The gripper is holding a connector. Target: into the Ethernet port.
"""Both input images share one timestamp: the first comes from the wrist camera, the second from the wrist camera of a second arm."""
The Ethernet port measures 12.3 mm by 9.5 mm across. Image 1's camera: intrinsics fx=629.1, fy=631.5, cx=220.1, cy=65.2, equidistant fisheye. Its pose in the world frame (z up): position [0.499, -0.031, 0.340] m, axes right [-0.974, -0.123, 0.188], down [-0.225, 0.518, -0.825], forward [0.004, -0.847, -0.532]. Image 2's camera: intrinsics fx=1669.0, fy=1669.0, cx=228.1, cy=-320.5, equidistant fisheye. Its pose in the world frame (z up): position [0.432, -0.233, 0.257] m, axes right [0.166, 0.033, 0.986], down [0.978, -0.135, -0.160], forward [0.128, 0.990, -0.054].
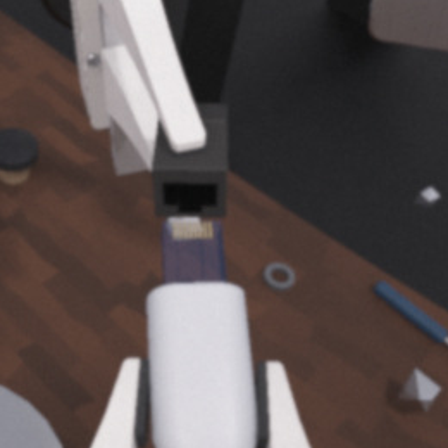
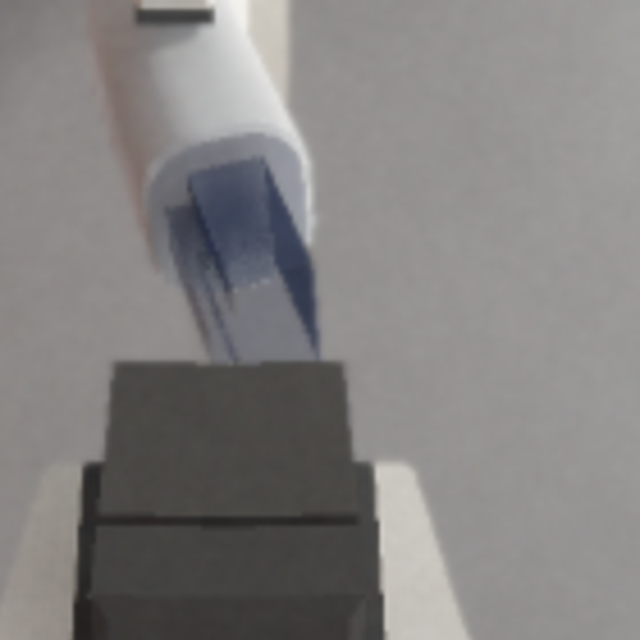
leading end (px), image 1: (190, 227)
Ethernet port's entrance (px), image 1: (189, 194)
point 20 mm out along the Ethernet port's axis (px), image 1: (186, 265)
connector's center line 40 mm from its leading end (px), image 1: (204, 424)
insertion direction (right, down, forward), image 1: [0.00, -0.55, 0.83]
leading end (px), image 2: (278, 329)
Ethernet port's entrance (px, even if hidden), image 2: (228, 446)
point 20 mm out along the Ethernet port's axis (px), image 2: (228, 287)
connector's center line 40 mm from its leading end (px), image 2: (166, 61)
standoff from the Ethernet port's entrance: 13.3 mm
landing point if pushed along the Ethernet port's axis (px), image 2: (282, 439)
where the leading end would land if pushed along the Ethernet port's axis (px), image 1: (192, 182)
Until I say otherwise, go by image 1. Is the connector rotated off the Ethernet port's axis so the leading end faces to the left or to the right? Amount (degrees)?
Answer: left, 6°
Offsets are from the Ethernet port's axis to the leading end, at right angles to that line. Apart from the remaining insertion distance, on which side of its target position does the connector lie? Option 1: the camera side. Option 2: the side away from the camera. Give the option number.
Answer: 1
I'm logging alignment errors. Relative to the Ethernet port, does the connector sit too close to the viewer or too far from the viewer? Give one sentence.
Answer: It sits too close to the viewer.
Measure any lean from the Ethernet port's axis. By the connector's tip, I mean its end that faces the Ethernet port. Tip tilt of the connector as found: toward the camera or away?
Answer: As found, the tip is tilted 14° toward the camera.
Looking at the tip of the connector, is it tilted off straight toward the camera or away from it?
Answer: Toward
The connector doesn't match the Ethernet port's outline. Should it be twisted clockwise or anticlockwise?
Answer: anticlockwise
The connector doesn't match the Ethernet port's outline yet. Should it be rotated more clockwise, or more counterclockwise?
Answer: It should be rotated more counterclockwise.
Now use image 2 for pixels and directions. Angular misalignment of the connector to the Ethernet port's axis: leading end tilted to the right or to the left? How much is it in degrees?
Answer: right, 14°
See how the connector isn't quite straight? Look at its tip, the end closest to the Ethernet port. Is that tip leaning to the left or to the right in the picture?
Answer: Right
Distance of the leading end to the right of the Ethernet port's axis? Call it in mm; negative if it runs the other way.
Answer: 3.9
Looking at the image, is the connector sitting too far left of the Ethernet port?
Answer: No
